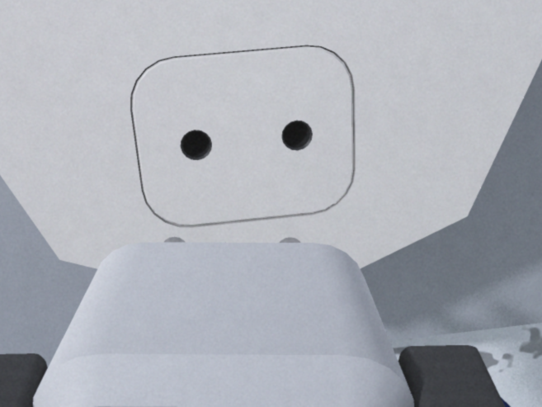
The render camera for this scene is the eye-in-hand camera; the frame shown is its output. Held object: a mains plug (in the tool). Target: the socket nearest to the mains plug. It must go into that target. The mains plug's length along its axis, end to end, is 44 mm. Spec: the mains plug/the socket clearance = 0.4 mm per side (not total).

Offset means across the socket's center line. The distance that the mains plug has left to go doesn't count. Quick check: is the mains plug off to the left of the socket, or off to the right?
It's off to the left.
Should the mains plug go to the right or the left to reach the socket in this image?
The right
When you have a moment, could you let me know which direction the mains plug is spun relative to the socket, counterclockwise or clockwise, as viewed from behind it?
Clockwise
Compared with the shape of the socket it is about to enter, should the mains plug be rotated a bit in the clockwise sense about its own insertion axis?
No
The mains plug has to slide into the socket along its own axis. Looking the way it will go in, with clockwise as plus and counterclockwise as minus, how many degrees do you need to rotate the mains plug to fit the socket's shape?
-4.3°
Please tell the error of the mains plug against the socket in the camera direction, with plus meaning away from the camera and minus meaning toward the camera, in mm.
+12.7 mm
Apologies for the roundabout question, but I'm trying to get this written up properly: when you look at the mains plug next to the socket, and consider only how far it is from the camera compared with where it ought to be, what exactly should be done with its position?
Move it closer to the camera
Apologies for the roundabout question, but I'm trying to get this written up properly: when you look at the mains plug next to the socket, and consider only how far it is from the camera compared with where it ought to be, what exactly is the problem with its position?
It's too far from the camera
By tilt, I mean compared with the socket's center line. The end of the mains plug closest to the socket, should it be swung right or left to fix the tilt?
It should be swung left.
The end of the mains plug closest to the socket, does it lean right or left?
It leans right.
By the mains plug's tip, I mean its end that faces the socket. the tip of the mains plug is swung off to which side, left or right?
right
